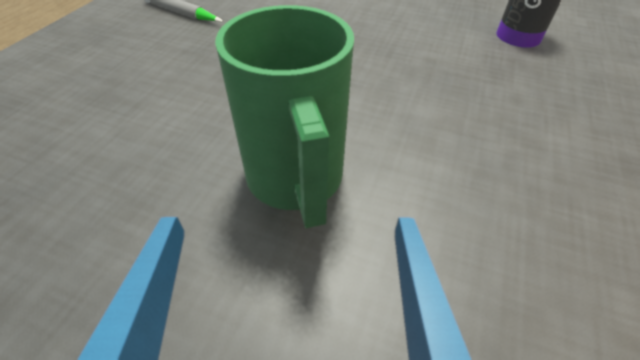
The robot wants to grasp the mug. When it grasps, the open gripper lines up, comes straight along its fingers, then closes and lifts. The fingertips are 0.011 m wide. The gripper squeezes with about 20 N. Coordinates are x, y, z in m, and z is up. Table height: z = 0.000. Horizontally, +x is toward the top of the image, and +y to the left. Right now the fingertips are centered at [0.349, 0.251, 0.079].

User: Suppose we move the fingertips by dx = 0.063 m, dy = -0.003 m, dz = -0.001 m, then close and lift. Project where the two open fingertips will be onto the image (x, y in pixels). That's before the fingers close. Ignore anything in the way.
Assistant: [220, 116] and [384, 116]

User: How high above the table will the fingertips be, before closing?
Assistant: 0.078 m

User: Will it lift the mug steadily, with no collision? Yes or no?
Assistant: Yes

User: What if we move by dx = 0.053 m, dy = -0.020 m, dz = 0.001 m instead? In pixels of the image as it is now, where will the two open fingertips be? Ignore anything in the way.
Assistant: [253, 126] and [425, 127]

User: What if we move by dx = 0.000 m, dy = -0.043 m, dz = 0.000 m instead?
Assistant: [297, 224] and [511, 224]

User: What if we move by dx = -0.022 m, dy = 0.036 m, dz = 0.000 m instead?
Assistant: [53, 279] and [295, 279]

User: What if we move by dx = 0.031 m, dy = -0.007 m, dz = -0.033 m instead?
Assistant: [228, 209] and [389, 209]

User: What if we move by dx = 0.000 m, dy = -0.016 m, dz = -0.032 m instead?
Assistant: [239, 265] and [420, 266]

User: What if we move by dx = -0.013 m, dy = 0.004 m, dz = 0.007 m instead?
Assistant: [153, 244] and [392, 244]

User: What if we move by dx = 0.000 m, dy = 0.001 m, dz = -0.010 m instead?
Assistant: [185, 238] and [389, 239]
